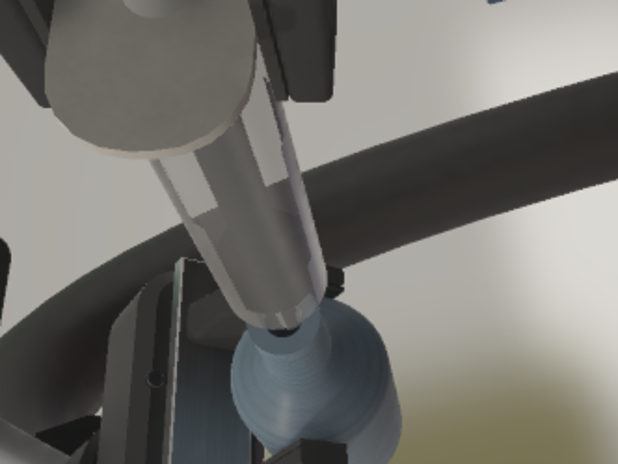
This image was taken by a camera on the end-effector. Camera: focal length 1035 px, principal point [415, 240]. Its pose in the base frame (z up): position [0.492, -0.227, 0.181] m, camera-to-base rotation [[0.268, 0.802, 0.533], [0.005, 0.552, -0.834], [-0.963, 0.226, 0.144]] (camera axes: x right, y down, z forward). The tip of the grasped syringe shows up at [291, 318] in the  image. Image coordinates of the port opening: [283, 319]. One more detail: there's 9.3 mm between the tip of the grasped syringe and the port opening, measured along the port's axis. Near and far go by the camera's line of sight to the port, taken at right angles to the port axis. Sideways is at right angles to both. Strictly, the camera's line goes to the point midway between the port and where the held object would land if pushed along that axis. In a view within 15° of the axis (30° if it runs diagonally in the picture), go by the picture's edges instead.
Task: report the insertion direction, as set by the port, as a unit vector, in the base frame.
[0.82, -0.55, 0.18]

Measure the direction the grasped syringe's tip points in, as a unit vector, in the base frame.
[0.80, -0.57, 0.21]

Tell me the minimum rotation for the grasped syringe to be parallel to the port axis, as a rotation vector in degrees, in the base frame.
[1, 2, 2]

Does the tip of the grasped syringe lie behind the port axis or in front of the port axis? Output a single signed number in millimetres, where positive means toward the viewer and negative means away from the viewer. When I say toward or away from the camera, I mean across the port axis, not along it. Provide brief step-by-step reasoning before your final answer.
Tip at [291, 318], port at [283, 319]
Gap along the axis ≈ 9.3 mm
Pushed straight in, it lands at [298, 334]
Its miss has a component of 20.2 px toward the viewer
Scale that way ≈ 5.05 px/mm
Offset = 20.2 / 5.05 = 4.0 mm
=> 4.0

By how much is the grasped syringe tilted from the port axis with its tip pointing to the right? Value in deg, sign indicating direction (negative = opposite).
-1

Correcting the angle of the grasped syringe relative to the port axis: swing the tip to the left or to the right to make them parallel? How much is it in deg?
1° right

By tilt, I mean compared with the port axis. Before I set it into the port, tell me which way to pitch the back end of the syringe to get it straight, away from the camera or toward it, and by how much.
Away from the camera by 2°

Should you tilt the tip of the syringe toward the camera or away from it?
toward

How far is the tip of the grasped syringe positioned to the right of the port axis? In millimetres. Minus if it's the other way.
1.3

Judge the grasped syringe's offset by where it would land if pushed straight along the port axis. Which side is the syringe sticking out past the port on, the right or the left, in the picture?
right

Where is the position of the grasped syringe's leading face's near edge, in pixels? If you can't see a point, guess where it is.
[295, 327]

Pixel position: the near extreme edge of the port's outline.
[291, 335]

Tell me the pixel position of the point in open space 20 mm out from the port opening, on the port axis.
[264, 281]

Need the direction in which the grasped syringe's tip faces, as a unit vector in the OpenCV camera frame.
[0.01, 0.37, 0.93]

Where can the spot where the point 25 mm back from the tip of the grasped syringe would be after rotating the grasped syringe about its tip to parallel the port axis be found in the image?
[266, 265]
